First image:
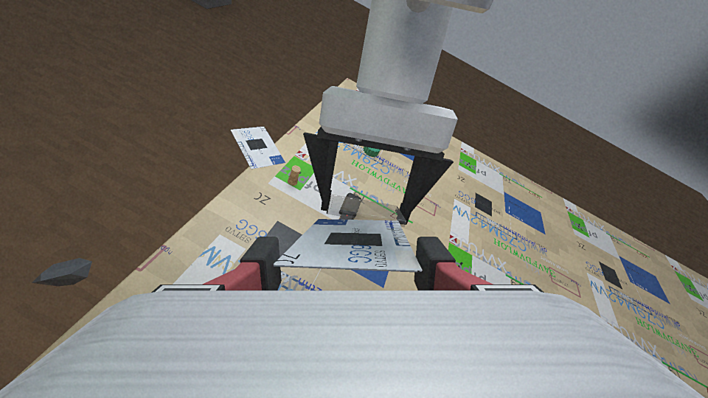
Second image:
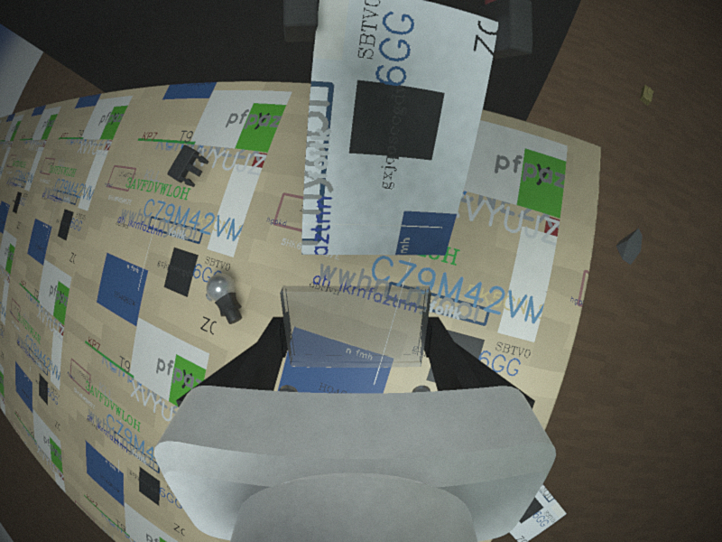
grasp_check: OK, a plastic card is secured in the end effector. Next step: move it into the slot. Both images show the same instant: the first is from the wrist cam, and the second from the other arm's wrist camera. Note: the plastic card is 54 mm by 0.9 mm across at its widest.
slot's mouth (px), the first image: (366, 217)
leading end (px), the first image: (357, 220)
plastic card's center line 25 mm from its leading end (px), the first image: (355, 229)
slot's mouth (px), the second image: (355, 288)
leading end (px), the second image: (377, 254)
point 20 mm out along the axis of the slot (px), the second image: (355, 240)
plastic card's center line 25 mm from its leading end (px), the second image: (388, 189)
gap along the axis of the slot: 1.55 cm
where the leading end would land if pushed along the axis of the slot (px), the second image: (376, 291)
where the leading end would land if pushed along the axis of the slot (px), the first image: (357, 213)

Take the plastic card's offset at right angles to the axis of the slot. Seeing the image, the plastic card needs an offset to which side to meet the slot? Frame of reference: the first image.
The right

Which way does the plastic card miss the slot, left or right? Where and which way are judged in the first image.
left

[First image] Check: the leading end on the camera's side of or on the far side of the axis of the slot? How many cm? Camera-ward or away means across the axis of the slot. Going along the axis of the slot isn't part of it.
0.47 cm to the camera's side

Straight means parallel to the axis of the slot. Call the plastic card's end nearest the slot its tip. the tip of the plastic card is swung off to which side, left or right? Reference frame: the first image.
right

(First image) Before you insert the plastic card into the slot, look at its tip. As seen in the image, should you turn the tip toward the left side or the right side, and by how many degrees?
The left side, 4 degrees

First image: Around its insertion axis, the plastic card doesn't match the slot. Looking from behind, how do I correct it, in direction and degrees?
Clockwise by 10°

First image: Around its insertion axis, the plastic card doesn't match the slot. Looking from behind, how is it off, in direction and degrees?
Counter-clockwise by 10°

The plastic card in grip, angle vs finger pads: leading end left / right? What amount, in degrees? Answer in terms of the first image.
5 degrees right

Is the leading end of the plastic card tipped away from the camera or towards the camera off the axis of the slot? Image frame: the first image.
away

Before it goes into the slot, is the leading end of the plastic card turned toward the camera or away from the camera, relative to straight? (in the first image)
away

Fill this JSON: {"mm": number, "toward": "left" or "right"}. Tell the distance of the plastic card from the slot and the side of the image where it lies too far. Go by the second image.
{"mm": 7.9, "toward": "right"}

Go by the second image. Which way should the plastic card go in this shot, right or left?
It should go left.
